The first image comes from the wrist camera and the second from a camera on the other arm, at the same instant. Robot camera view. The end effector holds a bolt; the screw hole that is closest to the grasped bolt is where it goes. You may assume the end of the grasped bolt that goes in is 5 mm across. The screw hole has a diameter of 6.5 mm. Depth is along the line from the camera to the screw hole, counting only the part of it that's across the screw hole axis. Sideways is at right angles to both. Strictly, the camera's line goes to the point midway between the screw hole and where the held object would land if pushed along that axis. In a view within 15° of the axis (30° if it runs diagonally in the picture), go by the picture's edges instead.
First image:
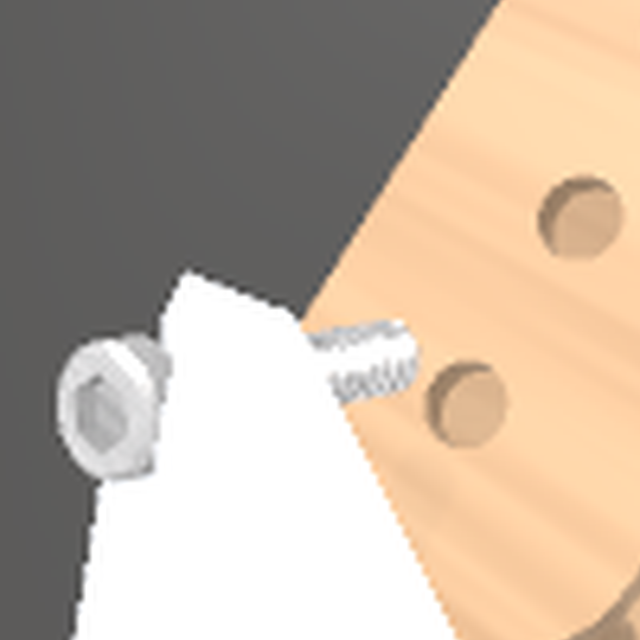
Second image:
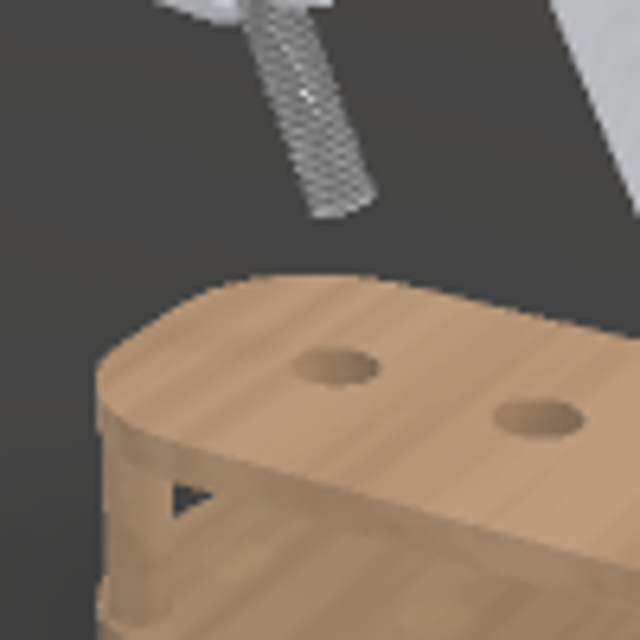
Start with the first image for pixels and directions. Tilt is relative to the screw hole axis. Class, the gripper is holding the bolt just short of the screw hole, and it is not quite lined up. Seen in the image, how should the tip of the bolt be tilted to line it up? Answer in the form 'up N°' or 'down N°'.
down 22°
